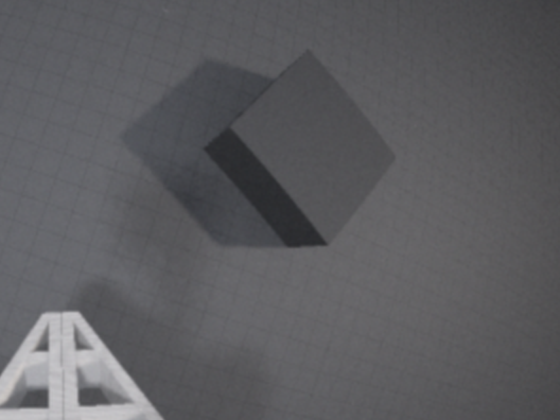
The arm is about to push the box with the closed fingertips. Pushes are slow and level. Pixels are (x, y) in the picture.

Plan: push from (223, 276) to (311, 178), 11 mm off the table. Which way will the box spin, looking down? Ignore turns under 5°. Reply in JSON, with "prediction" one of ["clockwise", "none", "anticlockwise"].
{"prediction": "anticlockwise"}
